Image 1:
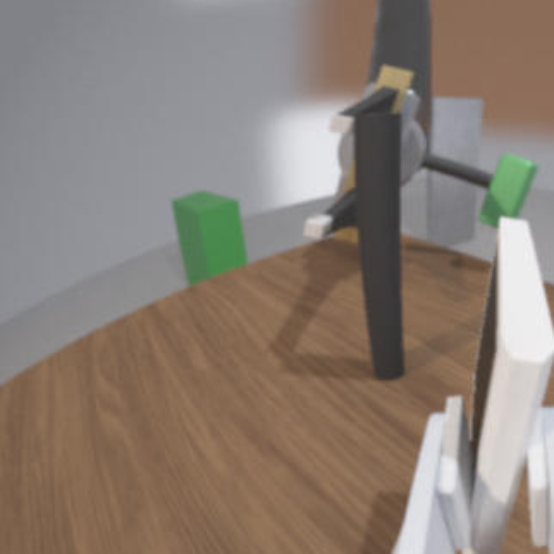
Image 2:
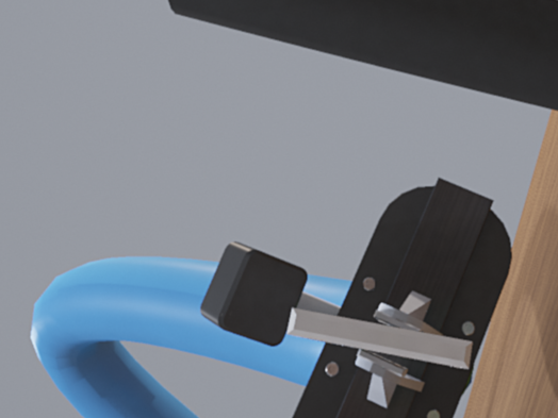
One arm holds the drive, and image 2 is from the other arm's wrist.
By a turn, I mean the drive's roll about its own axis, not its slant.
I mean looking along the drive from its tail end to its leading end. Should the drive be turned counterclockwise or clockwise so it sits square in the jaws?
counterclockwise

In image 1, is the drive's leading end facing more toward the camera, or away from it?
away

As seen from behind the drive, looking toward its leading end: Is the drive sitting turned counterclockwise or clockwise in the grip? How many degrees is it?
clockwise, 13°
